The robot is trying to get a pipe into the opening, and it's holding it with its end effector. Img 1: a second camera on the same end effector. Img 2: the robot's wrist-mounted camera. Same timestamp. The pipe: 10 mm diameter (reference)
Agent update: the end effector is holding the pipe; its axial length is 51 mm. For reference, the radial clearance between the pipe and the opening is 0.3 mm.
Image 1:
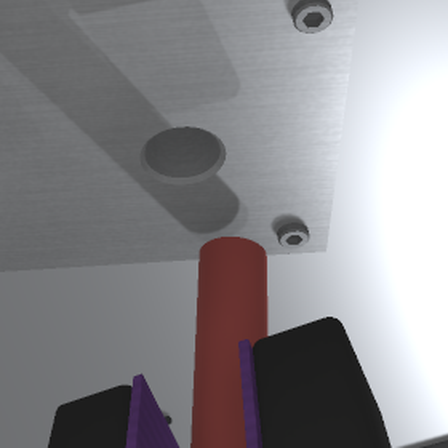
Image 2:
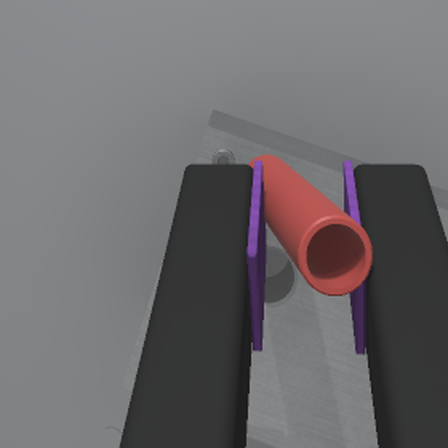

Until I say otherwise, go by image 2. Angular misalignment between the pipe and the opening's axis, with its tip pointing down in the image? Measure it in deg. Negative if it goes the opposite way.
0
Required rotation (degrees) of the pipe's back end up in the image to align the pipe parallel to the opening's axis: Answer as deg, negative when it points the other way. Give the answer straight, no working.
0
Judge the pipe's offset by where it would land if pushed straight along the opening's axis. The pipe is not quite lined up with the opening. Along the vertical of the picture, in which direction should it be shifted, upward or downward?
Downward
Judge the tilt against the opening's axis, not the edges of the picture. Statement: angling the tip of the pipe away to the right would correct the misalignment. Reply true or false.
true
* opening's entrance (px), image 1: (182, 156)
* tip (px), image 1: (232, 255)
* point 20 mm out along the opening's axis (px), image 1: (195, 279)
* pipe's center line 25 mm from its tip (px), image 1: (230, 421)
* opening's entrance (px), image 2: (268, 276)
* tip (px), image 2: (267, 180)
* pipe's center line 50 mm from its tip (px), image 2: (334, 253)
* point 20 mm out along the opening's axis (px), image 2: (274, 315)
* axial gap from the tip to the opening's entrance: 3.7 mm
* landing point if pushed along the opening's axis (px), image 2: (266, 176)
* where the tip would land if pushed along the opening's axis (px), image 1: (230, 235)
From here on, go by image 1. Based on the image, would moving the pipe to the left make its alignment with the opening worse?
No
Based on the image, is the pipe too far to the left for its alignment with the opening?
No
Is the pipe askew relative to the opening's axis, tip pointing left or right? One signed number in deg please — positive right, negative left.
7
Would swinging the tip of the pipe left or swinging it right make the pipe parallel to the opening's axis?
left
